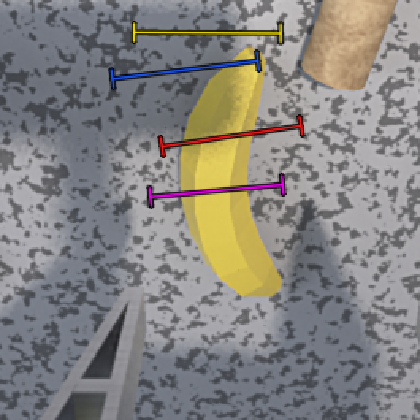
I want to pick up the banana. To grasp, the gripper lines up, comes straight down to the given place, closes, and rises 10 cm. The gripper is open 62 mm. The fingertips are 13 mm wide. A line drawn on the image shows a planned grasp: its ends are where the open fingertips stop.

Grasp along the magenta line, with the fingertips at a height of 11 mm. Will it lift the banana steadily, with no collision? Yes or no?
Yes
